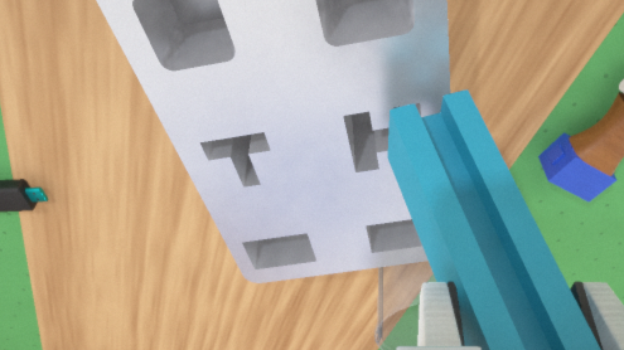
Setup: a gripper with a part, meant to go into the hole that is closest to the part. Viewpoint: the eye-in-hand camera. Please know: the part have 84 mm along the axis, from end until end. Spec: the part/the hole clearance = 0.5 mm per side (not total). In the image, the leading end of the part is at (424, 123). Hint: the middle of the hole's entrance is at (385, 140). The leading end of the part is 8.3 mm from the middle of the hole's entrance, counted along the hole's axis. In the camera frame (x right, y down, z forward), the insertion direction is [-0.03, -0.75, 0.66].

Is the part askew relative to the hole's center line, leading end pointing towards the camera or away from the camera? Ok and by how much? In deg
towards, 17°

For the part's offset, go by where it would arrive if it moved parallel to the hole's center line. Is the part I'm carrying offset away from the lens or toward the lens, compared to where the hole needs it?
It's offset toward the lens.

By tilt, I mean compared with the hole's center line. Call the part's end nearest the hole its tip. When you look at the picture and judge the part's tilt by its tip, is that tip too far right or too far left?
The tip is too far left.

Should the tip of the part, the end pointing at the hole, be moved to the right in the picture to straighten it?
Yes

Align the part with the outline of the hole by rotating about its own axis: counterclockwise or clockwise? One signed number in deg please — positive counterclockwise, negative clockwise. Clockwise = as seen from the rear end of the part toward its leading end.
+5

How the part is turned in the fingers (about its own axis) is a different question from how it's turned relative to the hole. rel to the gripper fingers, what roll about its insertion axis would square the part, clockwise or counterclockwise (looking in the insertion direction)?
clockwise

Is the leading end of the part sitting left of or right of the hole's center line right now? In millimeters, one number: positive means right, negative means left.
+12.8

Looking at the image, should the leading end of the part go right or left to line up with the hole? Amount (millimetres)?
left, 12.8 mm
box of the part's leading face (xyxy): [389, 90, 461, 151]
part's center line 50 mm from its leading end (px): (488, 266)
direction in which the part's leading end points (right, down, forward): [-0.28, -0.86, 0.43]
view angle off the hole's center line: 38°
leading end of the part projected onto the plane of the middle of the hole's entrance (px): (420, 107)
